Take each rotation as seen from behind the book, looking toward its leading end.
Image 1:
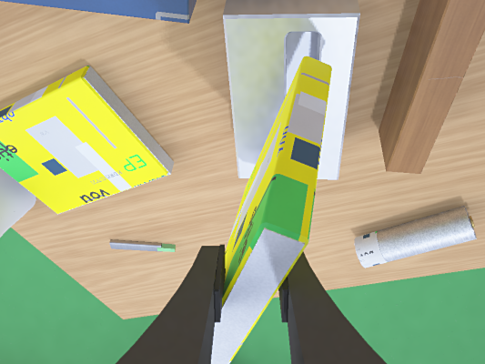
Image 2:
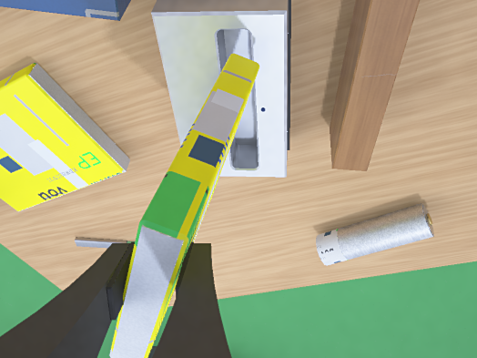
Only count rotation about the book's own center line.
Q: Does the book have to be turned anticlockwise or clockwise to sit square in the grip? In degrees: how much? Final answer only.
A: 18.4° anticlockwise
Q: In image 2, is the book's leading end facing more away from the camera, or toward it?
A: Away
